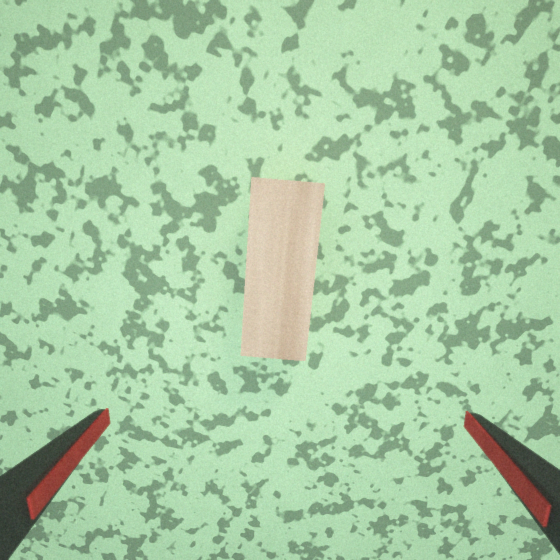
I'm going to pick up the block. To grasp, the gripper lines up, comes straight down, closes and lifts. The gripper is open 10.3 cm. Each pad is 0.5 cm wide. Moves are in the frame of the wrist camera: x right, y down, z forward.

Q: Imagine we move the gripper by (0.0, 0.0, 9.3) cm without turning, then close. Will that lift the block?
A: No

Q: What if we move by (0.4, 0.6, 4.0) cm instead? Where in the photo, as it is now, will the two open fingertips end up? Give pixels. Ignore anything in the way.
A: (169, 389) and (418, 391)

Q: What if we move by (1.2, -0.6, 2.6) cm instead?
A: (177, 369) and (455, 371)

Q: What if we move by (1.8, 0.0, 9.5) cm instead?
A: (224, 348) and (402, 349)
